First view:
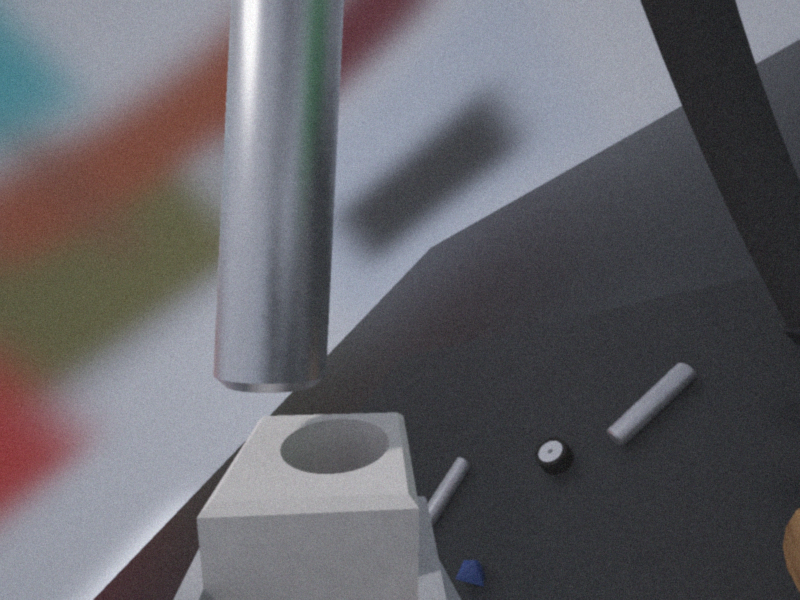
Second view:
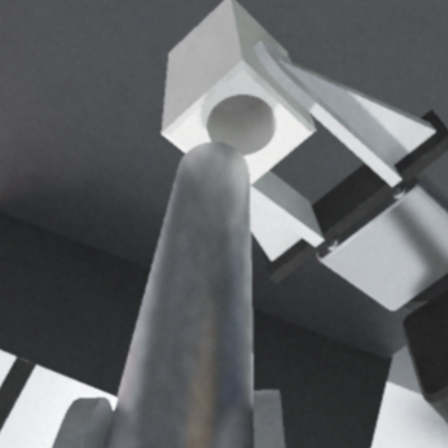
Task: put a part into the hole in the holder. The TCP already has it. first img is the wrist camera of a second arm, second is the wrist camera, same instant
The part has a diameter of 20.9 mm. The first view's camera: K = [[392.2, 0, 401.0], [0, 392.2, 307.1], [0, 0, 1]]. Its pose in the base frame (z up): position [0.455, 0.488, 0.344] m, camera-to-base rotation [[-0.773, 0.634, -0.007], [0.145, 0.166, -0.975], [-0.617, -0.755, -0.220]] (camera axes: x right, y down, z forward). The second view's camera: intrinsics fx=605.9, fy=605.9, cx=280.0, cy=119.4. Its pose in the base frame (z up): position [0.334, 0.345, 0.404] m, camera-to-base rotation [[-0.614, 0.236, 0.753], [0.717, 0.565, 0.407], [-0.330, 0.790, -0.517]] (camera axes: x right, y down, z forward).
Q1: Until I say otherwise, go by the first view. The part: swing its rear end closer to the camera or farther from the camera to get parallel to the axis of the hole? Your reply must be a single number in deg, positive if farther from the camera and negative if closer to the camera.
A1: -9
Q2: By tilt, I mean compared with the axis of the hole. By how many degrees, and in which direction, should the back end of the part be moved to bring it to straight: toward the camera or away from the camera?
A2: 9°, toward the camera
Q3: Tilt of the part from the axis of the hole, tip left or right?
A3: Left
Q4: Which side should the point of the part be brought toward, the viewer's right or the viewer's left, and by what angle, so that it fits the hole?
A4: The viewer's right, 5°
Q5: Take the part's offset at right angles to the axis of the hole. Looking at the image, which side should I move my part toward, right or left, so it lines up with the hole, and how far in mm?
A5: Right, 12 mm
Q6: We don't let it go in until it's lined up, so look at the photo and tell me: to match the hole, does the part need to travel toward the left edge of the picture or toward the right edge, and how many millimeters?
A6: Toward the right edge, 12 mm
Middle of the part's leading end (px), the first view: (271, 383)
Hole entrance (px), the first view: (335, 442)
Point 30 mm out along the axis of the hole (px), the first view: (331, 296)
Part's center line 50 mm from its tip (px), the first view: (283, 128)
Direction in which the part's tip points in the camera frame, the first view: [-0.05, 1.00, 0.00]
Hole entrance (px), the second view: (241, 125)
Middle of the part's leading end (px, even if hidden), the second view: (214, 172)
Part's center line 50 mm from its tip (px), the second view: (202, 266)
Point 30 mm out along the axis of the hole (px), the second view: (250, 180)
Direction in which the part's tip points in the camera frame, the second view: [-0.05, -0.32, 0.95]
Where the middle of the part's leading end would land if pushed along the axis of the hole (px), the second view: (212, 150)
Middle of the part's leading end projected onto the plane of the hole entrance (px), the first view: (274, 444)
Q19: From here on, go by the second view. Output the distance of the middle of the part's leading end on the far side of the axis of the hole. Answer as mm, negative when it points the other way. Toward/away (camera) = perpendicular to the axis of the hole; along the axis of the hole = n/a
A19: +7
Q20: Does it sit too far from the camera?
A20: Yes.
